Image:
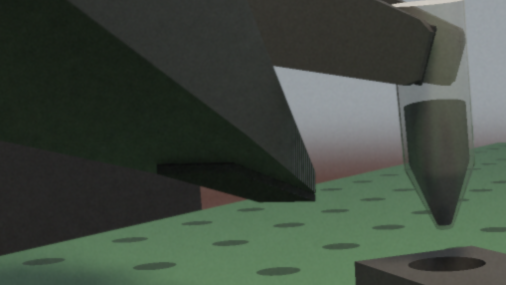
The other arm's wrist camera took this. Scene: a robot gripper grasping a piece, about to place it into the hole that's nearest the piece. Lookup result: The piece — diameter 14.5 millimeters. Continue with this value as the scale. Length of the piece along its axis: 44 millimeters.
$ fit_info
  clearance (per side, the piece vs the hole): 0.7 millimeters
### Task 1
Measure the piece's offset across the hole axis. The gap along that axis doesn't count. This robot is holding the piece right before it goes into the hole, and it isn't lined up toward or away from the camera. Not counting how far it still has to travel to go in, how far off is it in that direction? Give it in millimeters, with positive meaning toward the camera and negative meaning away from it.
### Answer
-4.6 mm
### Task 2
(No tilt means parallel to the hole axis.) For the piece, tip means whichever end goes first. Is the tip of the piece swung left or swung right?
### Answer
It's swung right.
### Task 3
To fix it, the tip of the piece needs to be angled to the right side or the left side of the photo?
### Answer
It needs to be angled to the left side.
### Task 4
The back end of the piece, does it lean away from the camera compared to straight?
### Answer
No
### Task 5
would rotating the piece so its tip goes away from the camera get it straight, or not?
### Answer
no
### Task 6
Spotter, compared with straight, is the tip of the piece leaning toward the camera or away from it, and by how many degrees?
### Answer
Away from the camera, 9°
